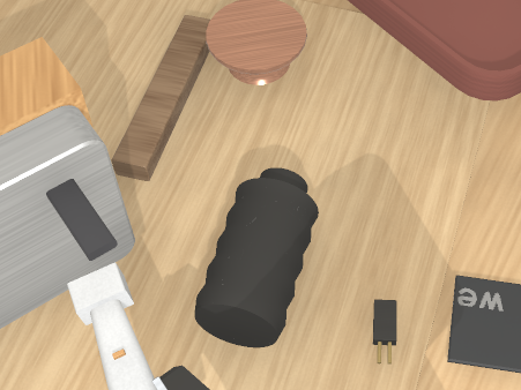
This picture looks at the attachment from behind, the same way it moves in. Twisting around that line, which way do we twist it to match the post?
Clockwise.
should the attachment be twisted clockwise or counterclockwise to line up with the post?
clockwise
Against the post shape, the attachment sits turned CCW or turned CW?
CCW
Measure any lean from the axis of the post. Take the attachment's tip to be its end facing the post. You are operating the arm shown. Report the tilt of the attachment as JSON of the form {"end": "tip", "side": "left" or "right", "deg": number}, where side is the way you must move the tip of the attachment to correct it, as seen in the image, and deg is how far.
{"end": "tip", "side": "left", "deg": 12}
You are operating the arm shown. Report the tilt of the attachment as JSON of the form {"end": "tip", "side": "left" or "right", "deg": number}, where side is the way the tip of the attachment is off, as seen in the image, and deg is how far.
{"end": "tip", "side": "right", "deg": 12}
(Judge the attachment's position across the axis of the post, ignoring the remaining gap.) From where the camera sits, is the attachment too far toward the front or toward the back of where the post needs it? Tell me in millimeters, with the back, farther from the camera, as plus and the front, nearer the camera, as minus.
+8.5 mm
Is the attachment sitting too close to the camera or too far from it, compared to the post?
Too far
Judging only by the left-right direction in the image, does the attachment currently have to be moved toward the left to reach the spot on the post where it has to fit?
No
